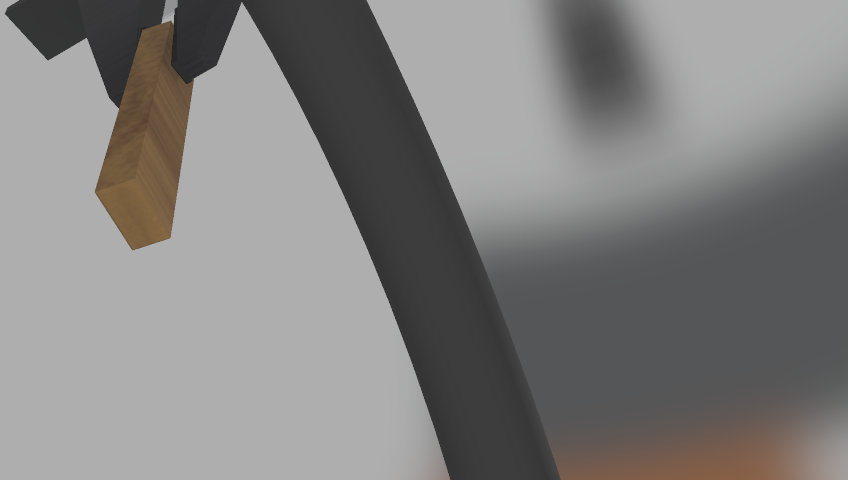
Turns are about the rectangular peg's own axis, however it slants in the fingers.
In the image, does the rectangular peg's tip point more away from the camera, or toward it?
Toward

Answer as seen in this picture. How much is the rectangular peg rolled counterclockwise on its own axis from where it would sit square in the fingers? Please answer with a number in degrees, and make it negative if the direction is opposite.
-11
